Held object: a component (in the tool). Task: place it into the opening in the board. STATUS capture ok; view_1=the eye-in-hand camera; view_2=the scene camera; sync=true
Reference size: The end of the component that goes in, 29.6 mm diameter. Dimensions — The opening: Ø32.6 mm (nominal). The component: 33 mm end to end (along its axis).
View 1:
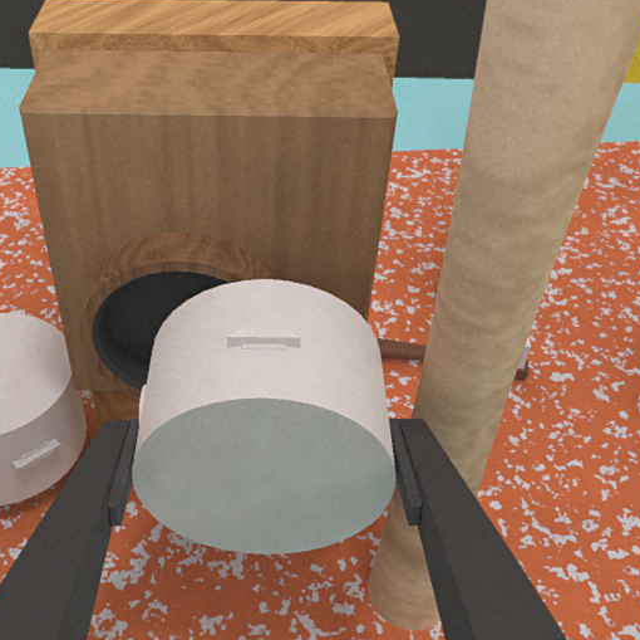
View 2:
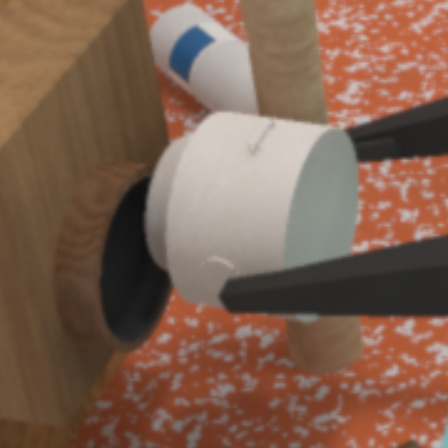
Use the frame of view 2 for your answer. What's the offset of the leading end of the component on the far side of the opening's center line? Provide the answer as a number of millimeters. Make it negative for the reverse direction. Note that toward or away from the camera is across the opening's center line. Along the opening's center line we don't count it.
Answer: 10.2

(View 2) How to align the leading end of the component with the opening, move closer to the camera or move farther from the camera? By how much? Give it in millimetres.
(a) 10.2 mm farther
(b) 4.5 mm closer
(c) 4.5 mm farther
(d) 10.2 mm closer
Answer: d

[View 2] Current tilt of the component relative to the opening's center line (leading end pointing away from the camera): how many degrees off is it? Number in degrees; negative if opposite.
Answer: 0.7
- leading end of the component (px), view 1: x=266, y=335
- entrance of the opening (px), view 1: x=182, y=340
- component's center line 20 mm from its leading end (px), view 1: x=264, y=419
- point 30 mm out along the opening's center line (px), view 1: x=168, y=470
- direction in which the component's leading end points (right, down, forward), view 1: [0.03, -0.65, 0.76]
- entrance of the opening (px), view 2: x=139, y=259
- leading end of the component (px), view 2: x=177, y=202
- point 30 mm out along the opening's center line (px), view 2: x=277, y=277
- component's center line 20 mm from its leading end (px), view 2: x=265, y=216
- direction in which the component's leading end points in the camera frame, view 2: [-0.98, -0.14, 0.17]
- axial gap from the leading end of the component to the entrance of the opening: 1.6 mm
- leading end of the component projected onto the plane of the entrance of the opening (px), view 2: x=169, y=201
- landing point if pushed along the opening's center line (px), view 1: x=266, y=329

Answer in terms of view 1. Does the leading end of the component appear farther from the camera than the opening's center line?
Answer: no

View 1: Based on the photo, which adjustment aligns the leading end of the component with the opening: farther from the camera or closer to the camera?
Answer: farther
